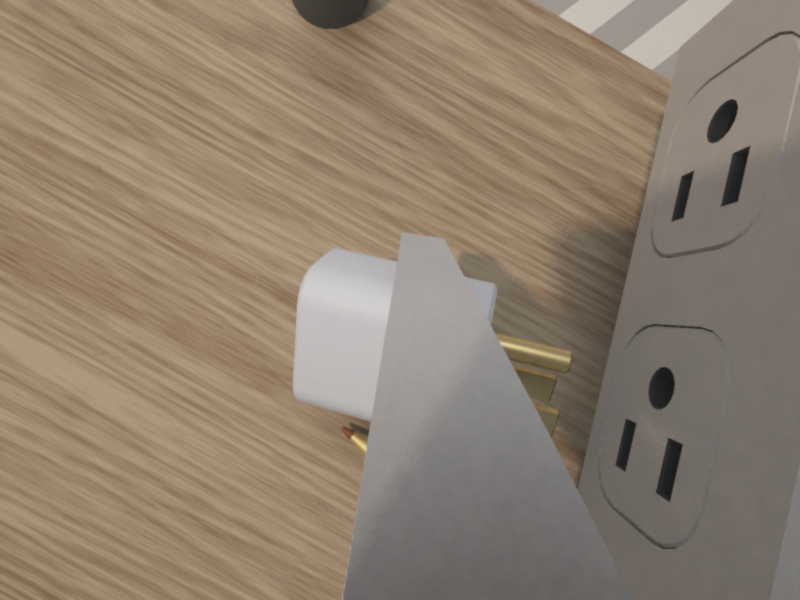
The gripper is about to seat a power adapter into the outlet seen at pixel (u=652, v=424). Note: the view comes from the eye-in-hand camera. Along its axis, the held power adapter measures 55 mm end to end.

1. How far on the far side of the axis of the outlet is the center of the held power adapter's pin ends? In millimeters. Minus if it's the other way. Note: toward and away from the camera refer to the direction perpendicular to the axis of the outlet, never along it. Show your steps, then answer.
Tip at (561, 386), outlet at (652, 424)
Gap along the axis ≈ 6.3 mm
Pushed straight in, it lands at (590, 393)
Its miss has a component of 65.5 px away from the camera
Scale that way ≈ 2.79 px/mm
Offset = 65.5 / 2.79 = 23.5 mm
Answer: 23.5
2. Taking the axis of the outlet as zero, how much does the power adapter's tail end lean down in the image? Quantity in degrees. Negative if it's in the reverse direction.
-1
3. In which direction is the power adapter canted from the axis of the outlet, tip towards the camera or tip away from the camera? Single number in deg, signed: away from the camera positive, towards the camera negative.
-11
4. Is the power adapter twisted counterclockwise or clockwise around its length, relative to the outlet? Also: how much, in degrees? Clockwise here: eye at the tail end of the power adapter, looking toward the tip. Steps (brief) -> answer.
Across its tip, its midline runs from (550, 417) to (573, 353)
Matched to the outlet, that would run from (552, 425) to (570, 348)
So it's rolled about 28° clockwise
Answer: Clockwise, 28°
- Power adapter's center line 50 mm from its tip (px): (334, 328)
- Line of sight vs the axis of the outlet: 59°
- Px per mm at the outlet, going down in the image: 6.4
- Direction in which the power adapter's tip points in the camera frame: [0.96, 0.23, -0.16]
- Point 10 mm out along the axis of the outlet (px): (592, 409)
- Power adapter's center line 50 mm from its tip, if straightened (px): (325, 329)
